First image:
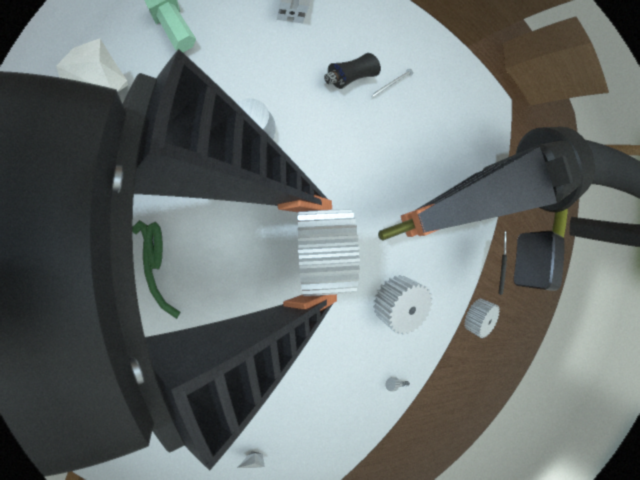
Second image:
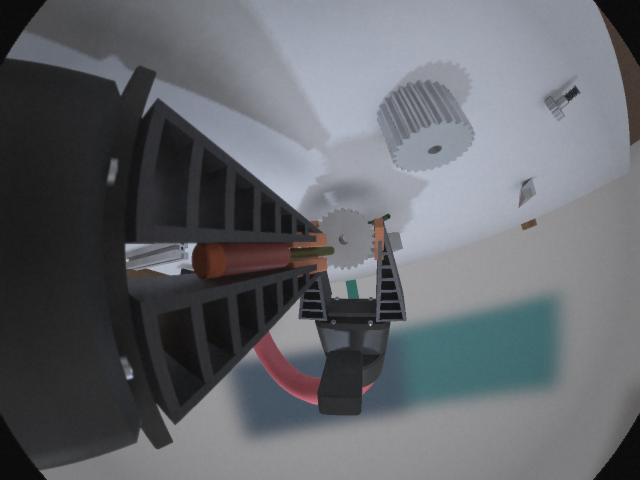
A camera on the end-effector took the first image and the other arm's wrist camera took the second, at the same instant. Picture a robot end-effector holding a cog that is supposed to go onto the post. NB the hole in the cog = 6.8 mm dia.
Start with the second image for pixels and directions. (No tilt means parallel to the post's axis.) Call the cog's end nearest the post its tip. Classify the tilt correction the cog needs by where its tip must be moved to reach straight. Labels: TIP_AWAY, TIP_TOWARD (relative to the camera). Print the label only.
TIP_AWAY

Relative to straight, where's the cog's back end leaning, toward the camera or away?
It's leaning away from the camera.

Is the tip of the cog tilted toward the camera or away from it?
toward

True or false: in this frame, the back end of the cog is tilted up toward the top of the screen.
True

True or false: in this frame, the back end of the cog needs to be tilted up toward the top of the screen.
False

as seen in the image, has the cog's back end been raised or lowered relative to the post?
it's been raised.

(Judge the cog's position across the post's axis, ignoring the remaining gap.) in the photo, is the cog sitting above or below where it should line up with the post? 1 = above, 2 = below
1

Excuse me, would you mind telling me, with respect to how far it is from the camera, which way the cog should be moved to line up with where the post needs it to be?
Farther from the camera

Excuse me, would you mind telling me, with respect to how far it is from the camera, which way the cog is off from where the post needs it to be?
Too near the camera
